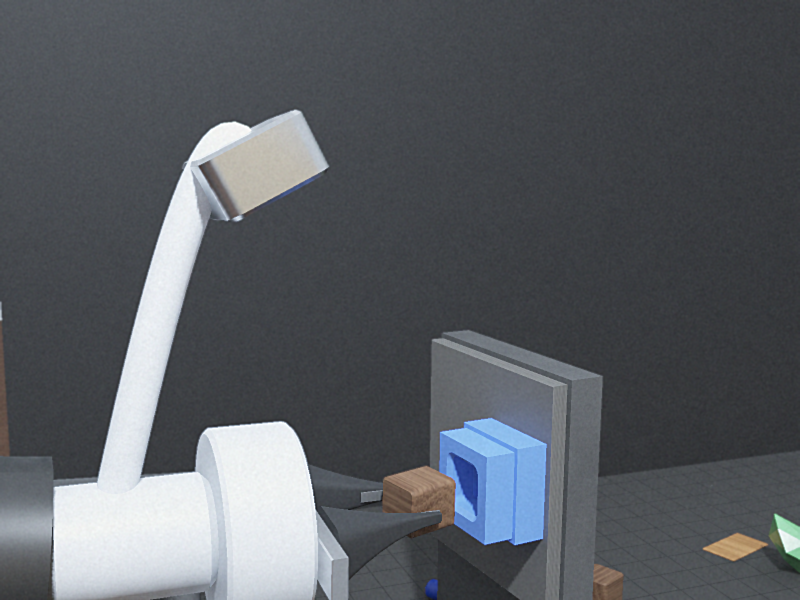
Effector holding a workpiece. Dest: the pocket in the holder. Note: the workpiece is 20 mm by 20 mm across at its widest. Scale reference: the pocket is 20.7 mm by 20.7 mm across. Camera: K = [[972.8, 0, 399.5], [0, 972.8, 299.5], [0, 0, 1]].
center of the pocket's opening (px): (461, 486)
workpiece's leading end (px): (440, 494)
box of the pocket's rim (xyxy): [448, 455, 475, 518]
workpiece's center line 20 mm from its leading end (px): (401, 506)
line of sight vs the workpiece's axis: 52°
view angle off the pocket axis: 60°
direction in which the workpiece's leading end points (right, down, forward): [0.78, -0.10, 0.61]
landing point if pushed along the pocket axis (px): (467, 489)
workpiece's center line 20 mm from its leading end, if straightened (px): (396, 503)

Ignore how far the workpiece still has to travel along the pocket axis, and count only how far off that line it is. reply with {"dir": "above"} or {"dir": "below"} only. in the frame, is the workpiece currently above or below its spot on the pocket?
{"dir": "below"}

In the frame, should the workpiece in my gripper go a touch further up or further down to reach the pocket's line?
up

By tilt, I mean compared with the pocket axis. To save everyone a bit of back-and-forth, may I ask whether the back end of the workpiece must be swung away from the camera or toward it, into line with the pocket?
Away

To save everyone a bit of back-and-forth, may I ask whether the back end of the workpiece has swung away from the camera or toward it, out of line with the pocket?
Toward

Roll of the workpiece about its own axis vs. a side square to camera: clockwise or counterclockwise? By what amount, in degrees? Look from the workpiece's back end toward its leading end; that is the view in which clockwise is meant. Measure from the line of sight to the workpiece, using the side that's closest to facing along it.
clockwise, 29°

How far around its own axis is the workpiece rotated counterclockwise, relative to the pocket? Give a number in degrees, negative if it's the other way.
-2

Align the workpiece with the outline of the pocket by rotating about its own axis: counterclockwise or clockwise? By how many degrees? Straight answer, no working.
counterclockwise, 2°

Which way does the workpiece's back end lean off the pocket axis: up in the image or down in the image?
down

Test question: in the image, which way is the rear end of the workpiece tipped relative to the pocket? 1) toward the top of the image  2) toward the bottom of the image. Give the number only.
2

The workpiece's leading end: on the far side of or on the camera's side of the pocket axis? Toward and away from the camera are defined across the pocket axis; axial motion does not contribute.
camera's side

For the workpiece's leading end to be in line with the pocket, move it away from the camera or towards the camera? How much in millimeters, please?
away, 4 mm
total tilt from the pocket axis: 10°
